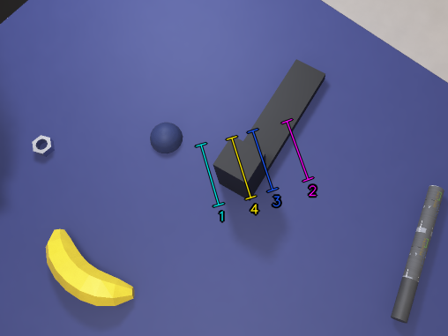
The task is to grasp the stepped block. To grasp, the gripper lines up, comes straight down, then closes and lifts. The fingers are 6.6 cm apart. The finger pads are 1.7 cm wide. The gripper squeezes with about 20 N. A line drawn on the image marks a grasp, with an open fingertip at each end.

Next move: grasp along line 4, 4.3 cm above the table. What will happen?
It's held firmly, and lifts cleanly.
